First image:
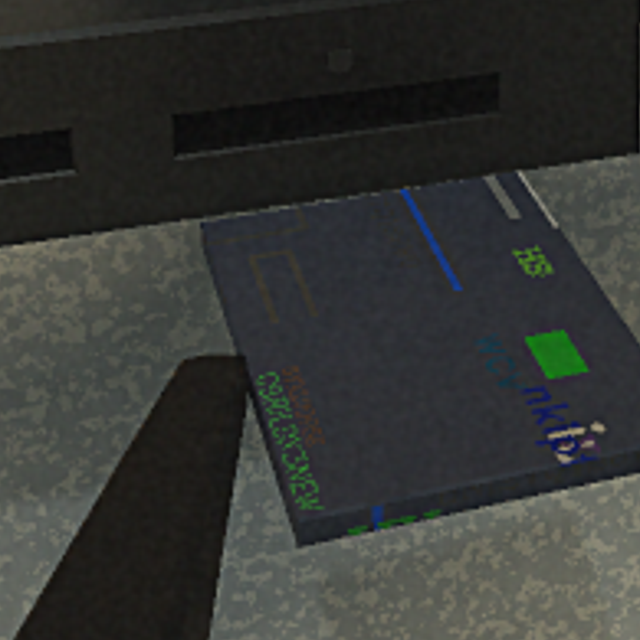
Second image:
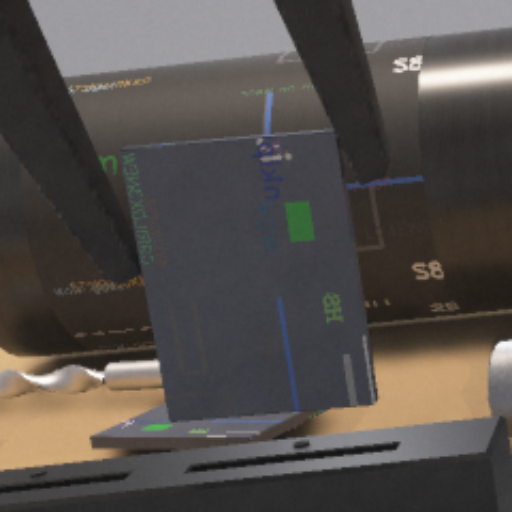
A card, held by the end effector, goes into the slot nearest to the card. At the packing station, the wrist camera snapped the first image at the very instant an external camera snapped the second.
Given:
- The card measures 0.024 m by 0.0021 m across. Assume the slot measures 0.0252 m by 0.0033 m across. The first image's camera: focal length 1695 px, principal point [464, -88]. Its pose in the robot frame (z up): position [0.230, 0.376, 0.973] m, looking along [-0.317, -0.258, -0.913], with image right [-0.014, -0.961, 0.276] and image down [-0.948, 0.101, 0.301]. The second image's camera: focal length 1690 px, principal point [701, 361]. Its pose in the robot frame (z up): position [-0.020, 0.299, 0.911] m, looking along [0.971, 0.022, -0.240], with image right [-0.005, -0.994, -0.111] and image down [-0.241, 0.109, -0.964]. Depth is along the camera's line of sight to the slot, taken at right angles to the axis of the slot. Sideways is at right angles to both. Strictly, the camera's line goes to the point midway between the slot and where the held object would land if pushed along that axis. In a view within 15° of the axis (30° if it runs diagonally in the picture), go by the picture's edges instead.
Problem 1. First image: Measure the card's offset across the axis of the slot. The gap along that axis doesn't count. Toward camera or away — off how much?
4.0 mm away from the camera.

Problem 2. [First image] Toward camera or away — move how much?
4.0 mm toward the camera.

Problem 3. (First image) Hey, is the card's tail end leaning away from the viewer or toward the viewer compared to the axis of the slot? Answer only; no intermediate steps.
Away

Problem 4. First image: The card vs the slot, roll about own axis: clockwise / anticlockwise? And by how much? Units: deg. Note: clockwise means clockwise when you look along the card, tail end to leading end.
0°
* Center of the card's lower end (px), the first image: [364, 206]
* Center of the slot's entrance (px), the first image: [341, 115]
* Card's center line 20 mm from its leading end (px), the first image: [444, 366]
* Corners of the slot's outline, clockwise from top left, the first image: [173, 117], [499, 74], [499, 113], [176, 157]
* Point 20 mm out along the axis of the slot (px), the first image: [406, 240]
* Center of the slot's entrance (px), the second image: [292, 457]
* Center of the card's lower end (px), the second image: [274, 411]
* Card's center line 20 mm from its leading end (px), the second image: [246, 244]
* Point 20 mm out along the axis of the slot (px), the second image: [263, 294]
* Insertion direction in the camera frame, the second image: [0.11, 0.96, 0.24]
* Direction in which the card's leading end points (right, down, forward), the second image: [0.08, 0.95, 0.29]
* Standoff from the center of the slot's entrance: 6.9 mm
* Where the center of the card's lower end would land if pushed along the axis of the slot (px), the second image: [284, 468]
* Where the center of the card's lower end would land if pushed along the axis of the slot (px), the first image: [344, 165]

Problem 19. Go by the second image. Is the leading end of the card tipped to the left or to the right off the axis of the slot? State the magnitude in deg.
1° left
